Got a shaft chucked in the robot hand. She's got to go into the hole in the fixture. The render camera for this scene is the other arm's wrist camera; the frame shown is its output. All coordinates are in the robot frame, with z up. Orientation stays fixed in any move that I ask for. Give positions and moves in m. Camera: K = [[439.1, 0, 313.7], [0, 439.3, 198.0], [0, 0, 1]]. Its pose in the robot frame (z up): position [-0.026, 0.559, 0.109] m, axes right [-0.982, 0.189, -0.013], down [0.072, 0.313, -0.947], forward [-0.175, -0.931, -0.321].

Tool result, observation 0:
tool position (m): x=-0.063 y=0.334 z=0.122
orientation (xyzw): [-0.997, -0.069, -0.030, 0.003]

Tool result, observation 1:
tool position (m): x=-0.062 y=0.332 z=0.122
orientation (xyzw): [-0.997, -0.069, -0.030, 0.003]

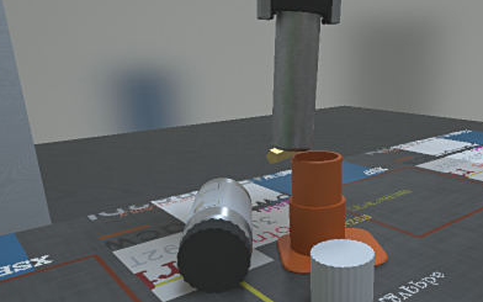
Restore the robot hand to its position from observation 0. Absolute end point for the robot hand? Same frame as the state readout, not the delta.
x=-0.063 y=0.334 z=0.122
